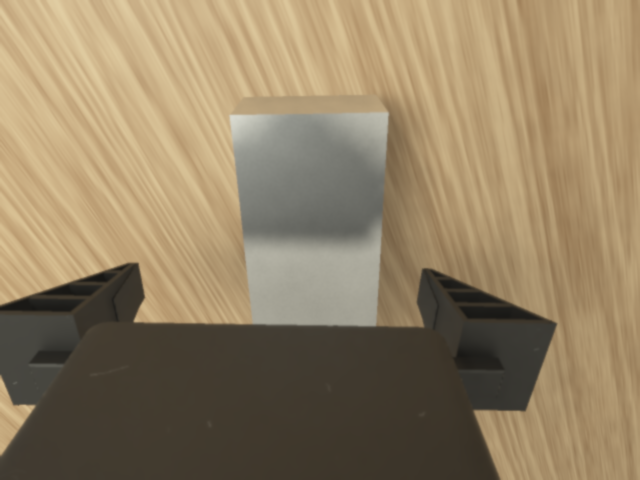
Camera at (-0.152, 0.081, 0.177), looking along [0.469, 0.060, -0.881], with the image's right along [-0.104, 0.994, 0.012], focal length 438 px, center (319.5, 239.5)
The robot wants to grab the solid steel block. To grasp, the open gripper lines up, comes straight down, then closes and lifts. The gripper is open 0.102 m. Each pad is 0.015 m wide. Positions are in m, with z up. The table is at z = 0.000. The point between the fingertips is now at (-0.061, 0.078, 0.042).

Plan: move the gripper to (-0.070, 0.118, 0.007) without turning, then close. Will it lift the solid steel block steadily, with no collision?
No

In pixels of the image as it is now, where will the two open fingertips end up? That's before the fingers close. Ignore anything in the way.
(263, 224) and (497, 229)

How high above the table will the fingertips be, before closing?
0.007 m

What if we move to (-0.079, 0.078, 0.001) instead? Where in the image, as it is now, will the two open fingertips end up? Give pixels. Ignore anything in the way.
(172, 191) and (407, 196)
